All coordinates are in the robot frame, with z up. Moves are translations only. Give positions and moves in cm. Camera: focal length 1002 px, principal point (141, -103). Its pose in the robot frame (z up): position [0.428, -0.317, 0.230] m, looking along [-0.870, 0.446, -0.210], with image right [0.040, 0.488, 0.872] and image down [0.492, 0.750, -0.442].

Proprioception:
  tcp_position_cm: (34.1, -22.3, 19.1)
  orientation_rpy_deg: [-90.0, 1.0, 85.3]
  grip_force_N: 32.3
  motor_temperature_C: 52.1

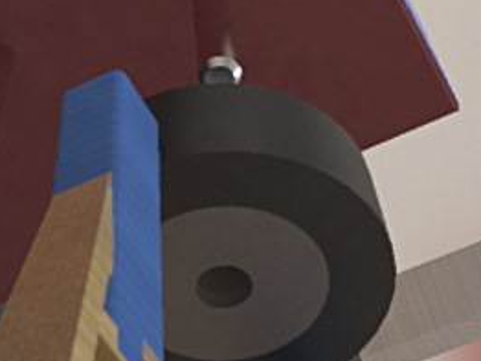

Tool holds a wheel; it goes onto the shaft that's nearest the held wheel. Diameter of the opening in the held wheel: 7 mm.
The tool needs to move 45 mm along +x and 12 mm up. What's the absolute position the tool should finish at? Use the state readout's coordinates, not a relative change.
(38.6, -22.3, 20.3)

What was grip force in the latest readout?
32.3 N

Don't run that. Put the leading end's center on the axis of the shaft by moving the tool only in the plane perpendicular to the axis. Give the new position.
(34.1, -22.3, 19.4)
